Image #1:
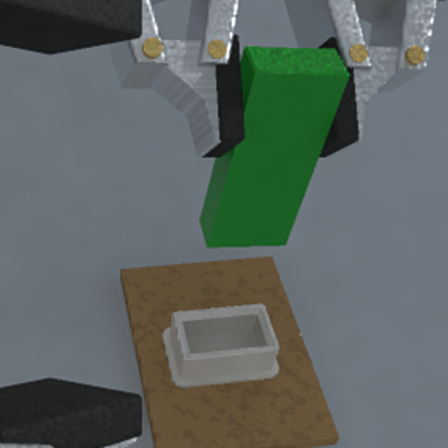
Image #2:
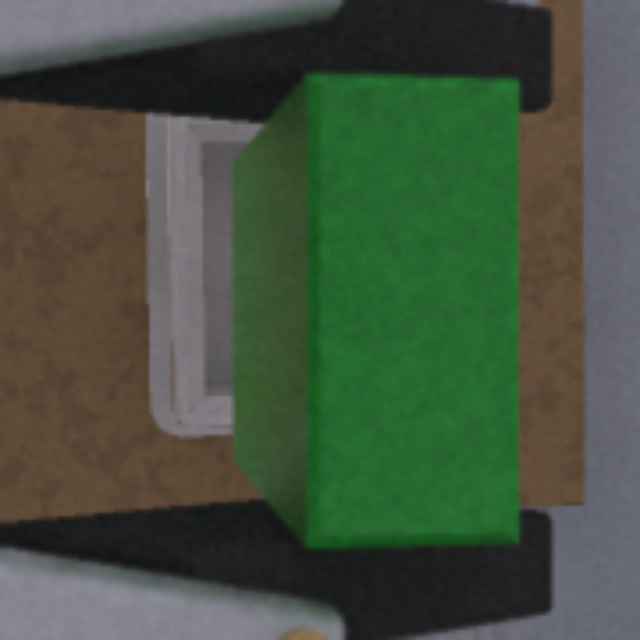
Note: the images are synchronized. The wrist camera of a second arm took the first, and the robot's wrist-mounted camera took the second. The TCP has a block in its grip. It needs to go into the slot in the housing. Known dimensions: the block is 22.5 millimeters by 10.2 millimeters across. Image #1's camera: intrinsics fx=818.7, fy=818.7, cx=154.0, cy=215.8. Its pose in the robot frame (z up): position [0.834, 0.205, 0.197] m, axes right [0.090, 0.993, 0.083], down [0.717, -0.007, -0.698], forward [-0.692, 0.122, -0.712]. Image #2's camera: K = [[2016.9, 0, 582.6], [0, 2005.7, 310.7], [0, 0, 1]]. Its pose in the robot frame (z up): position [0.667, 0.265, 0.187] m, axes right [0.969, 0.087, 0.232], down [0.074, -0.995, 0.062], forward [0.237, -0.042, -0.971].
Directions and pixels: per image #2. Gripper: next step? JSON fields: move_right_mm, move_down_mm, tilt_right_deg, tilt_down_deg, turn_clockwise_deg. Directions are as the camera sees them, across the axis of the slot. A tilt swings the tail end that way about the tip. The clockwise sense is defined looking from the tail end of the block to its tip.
{"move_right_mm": 1.2, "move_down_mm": -1.4, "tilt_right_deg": 0, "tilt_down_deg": 4, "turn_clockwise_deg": -1}
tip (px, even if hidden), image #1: (241, 234)
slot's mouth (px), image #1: (225, 330)
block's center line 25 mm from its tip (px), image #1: (263, 167)
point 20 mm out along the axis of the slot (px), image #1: (235, 289)
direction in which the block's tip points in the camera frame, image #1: [-0.14, 0.70, 0.70]
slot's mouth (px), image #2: (270, 269)
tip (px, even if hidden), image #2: (301, 311)
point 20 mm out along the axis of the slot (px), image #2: (289, 278)
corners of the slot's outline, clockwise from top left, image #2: (202, 140), (334, 140), (336, 395), (205, 398)
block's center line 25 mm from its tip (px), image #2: (338, 311)
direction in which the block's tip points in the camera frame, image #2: [-0.23, 0.00, 0.97]
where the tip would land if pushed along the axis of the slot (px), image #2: (258, 283)
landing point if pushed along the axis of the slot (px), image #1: (220, 327)

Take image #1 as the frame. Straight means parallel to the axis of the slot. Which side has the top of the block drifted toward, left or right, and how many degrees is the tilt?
Right, 3°

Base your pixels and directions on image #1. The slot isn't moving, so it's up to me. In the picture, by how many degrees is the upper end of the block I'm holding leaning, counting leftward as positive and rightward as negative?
-3°
